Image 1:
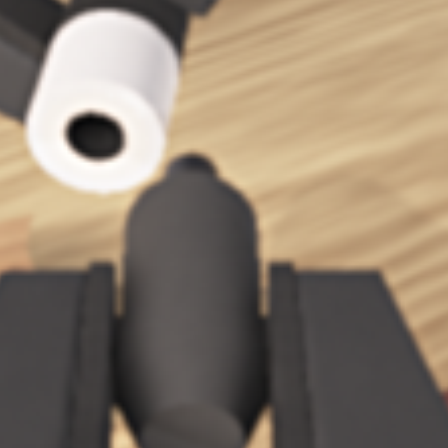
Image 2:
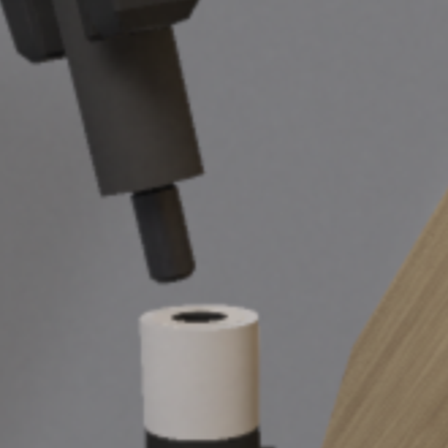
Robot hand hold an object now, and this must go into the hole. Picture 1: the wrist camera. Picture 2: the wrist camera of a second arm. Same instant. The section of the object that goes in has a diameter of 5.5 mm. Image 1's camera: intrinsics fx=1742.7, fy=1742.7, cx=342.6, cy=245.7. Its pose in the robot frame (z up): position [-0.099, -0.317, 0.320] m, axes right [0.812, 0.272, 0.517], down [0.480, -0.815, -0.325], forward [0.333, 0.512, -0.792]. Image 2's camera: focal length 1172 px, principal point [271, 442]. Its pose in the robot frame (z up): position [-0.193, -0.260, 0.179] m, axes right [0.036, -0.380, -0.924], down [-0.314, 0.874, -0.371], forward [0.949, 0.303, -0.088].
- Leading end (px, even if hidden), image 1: [191, 174]
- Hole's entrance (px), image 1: [95, 136]
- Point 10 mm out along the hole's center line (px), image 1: [77, 200]
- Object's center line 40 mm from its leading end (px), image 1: [192, 422]
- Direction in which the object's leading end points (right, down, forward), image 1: [-0.08, -0.50, 0.86]
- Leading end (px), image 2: [174, 279]
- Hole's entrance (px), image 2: [199, 317]
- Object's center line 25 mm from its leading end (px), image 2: [122, 56]
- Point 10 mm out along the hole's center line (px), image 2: [196, 224]
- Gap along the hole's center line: 2.5 mm
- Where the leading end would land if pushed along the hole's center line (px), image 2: [175, 301]
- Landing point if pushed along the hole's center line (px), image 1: [194, 158]
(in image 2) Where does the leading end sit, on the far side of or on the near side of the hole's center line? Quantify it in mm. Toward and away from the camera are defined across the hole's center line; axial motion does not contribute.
Far side, 9.2 mm
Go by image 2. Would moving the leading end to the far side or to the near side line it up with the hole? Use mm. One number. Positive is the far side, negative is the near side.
-9.2
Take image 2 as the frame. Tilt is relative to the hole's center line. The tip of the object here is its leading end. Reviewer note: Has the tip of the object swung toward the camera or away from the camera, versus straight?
The tip has swung 2° toward the camera.
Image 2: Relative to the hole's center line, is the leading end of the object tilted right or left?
Right
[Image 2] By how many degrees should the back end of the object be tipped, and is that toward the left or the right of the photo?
11°, toward the right.
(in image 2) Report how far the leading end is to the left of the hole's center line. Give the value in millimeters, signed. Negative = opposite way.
+2.6
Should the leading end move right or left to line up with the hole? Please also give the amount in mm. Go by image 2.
Right, 2.6 mm
